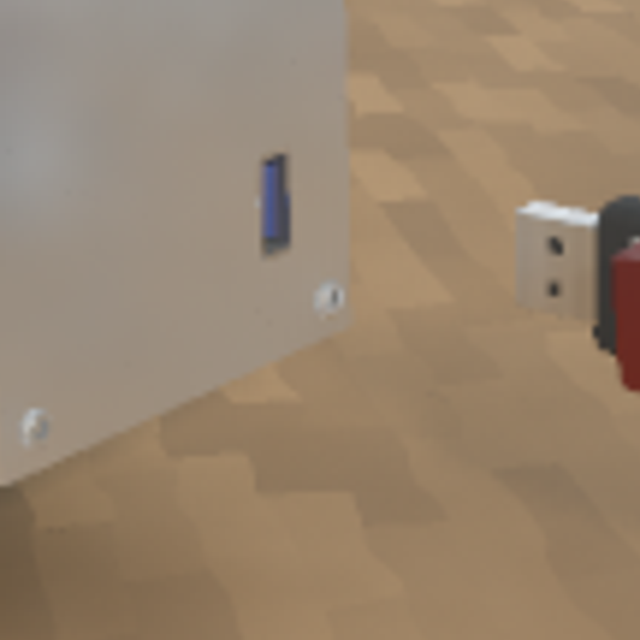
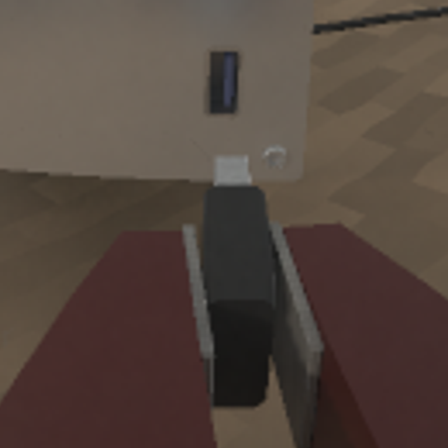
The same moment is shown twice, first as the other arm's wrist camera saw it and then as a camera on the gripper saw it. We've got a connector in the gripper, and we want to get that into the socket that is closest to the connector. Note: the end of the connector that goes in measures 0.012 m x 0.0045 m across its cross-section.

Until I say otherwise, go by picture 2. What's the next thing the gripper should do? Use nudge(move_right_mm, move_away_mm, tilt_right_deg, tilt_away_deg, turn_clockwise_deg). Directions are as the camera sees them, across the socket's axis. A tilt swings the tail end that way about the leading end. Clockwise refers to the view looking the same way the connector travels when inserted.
nudge(0.0, 0.1, 0, 0, 0)
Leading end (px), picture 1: (524, 253)
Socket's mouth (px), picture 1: (276, 204)
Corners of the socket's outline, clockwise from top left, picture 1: (262, 160), (287, 151), (290, 246), (265, 256)
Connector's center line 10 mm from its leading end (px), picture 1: (596, 269)
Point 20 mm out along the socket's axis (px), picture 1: (405, 230)
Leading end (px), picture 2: (229, 192)
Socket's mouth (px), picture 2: (223, 82)
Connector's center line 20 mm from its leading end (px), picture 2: (233, 278)
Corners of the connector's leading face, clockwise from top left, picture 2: (214, 156), (248, 156), (244, 226), (212, 226)
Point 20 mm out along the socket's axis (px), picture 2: (226, 135)
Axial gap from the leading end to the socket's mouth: 37.4 mm
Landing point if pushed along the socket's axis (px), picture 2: (223, 82)
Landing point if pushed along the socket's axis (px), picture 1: (276, 203)
